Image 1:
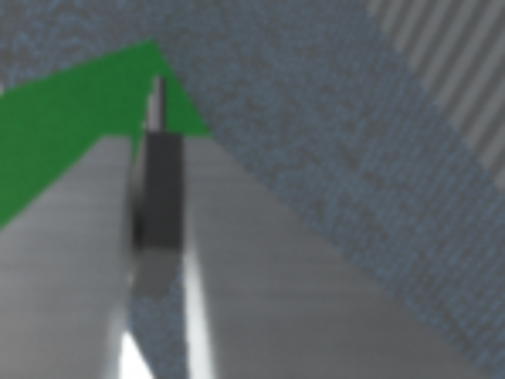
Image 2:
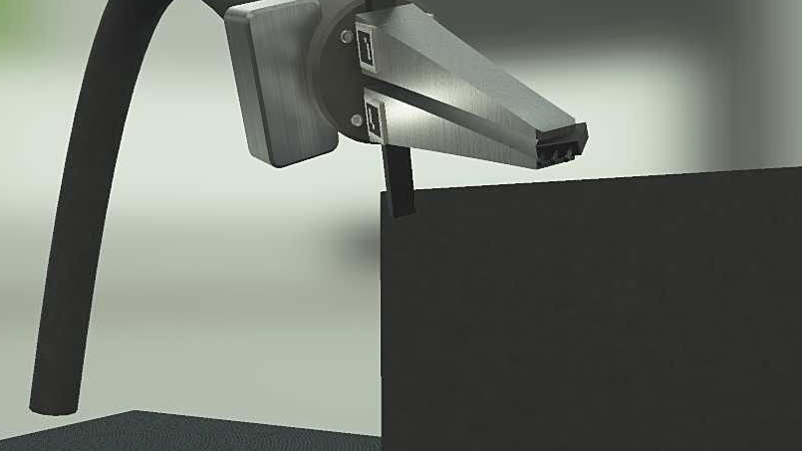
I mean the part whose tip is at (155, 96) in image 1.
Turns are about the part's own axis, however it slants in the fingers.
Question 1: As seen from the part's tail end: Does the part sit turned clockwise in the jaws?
Yes
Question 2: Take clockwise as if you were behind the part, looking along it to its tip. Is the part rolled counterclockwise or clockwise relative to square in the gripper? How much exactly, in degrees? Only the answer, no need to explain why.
Clockwise, 9.8°
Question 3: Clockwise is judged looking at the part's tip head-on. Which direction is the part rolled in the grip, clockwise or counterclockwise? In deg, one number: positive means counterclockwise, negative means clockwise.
9.8
